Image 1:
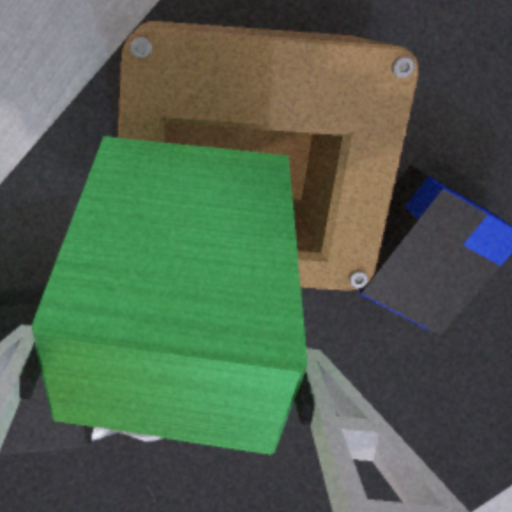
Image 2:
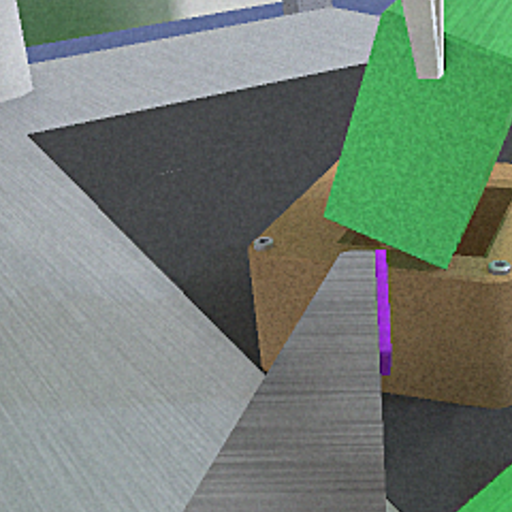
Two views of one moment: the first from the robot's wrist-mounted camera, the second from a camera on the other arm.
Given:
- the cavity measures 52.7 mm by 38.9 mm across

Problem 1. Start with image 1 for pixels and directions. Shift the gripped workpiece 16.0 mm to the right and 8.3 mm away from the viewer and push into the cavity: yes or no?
No. Swing the gripped workpiece's tail end 12 degrees to the right and 18 degrees toward the viewer, pivoting on its leading end. Then make that move, and guide it straight in.
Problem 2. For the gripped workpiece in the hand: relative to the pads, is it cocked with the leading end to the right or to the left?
right
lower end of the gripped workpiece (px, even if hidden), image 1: (190, 192)
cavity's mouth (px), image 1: (247, 192)
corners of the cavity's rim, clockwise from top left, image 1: (165, 124), (345, 137), (323, 255), (156, 243)
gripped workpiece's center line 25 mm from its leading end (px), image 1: (181, 260)
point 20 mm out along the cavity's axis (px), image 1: (258, 219)
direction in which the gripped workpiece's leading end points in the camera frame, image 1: [0.14, -0.62, 0.78]
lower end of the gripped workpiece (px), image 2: (409, 201)
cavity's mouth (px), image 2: (436, 210)
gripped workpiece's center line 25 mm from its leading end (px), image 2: (436, 126)
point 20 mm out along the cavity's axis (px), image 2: (434, 147)
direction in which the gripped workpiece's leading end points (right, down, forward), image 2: [-0.25, 0.80, 0.54]
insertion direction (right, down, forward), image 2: [0.06, 0.93, 0.36]
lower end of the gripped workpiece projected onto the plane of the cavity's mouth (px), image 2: (411, 233)
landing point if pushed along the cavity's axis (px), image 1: (189, 180)
